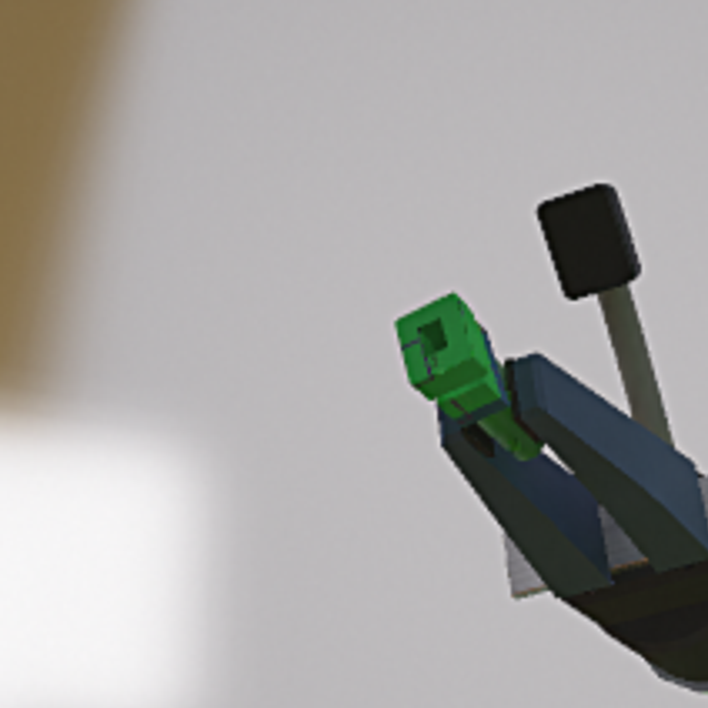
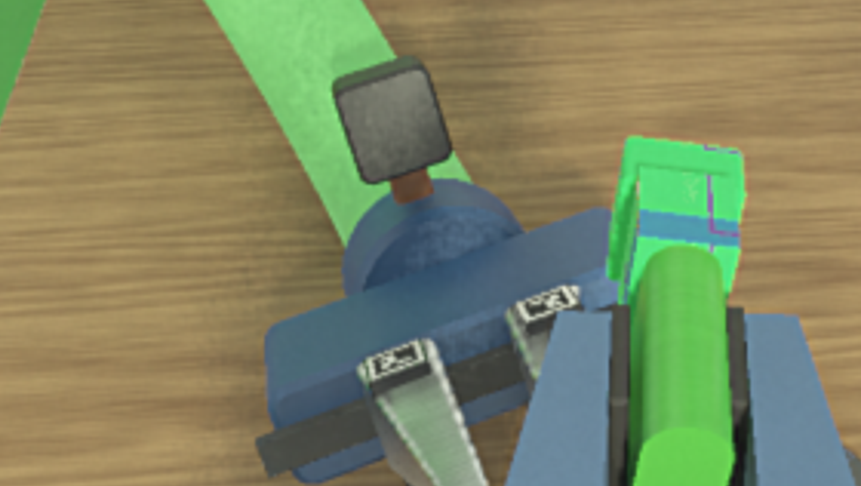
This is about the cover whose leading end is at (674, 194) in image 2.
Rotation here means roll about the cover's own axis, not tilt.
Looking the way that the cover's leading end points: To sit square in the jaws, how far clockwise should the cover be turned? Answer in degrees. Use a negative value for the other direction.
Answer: -8
